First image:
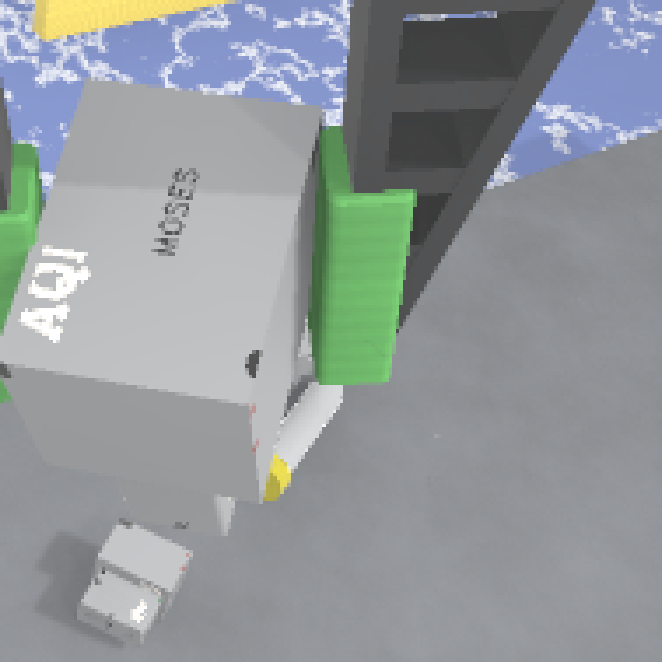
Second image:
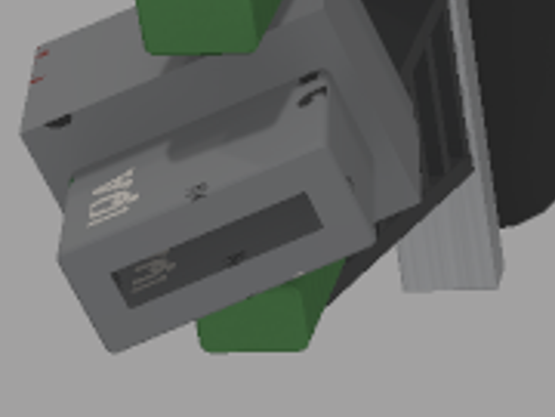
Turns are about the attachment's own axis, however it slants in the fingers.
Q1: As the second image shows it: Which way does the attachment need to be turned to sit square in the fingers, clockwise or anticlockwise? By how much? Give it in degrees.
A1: 16 deg clockwise
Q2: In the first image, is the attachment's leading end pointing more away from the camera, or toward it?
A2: away
